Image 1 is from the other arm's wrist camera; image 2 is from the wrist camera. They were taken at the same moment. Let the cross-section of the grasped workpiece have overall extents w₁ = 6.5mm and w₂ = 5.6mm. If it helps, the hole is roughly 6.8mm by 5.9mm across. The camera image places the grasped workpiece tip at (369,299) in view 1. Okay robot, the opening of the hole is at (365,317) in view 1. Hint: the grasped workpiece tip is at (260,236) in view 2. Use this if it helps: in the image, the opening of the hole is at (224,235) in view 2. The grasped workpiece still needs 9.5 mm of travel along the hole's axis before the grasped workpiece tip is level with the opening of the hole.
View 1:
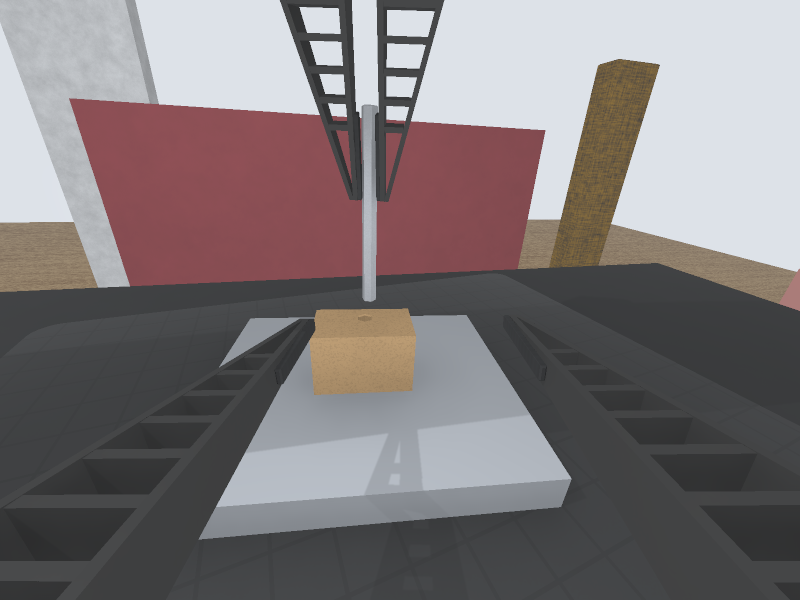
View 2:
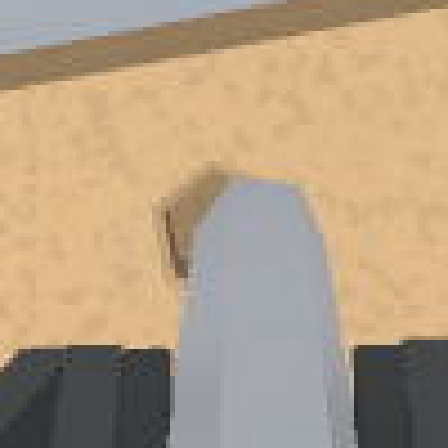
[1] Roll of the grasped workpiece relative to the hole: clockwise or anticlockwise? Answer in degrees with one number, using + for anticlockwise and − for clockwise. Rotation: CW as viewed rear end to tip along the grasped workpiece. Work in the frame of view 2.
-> 13
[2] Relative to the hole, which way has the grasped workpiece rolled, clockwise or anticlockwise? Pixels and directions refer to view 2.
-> Anticlockwise
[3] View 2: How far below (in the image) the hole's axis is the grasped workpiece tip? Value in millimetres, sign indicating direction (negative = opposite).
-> -1.2
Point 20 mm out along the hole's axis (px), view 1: (364,279)
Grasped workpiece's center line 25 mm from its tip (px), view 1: (369,249)
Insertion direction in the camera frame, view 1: [-0.04, 0.91, 0.41]
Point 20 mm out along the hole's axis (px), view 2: (220,293)
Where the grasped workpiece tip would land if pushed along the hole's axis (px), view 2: (260,212)
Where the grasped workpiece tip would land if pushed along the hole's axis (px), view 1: (369,316)
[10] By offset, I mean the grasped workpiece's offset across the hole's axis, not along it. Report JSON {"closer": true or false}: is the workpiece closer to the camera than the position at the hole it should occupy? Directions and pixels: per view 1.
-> {"closer": false}
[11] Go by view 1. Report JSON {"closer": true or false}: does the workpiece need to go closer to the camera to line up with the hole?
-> {"closer": true}
